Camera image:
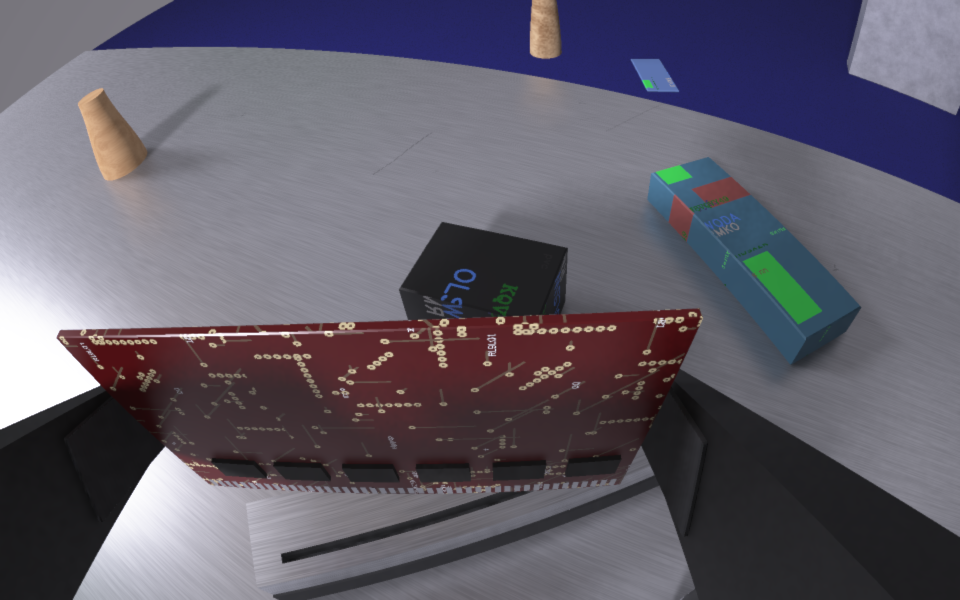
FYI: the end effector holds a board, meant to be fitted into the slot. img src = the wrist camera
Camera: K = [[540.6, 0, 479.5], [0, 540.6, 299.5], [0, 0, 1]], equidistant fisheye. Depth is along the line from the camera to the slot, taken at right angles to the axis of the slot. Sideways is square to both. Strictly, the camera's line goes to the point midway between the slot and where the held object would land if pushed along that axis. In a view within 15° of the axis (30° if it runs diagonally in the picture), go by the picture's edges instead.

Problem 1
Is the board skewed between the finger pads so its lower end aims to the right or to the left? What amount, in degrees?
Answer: 0°
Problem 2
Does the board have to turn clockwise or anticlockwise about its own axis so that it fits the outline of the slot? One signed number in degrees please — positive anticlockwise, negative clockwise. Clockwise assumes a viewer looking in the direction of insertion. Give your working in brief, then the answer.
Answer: Across its lower end, its midline runs from [219, 482] to [608, 482]
Matched to the slot, that would run from [217, 534] to [593, 430]
So it's rolled about 17° clockwise
=> +17
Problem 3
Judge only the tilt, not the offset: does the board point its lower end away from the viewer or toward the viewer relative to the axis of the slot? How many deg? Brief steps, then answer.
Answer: Lower end at [403, 490]
50 mm back along its center line: [344, 364]
If it were straight, that would be at [328, 360]
The difference has a component of 10.2 px toward the viewer
At about 5.78 px/mm, that's 10.2 / 5.78 = 1.8 mm
Its top leans asin(1.8 / 50) = 2° that way, so its lower end points away from the viewer
=> Away, 2°
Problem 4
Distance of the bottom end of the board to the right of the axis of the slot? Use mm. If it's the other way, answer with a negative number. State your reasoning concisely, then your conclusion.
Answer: Lower end at [403, 490], slot at [451, 513]
Gap along the axis ≈ 24.5 mm
Pushed straight in, it lands at [423, 523]
Its miss has a component of 29.3 px to the left
Scale that way ≈ 3.93 px/mm
Offset = 29.3 / 3.93 = 7.5 mm
=> -7.5
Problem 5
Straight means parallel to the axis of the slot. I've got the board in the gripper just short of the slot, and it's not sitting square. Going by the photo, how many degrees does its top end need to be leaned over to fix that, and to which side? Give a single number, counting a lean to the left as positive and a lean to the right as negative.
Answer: 2°
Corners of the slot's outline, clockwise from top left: [284, 552], [614, 450], [619, 459], [286, 562]
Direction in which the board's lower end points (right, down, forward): [0.04, 0.64, 0.77]
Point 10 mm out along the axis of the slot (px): [445, 500]
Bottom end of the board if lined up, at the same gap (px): [436, 478]
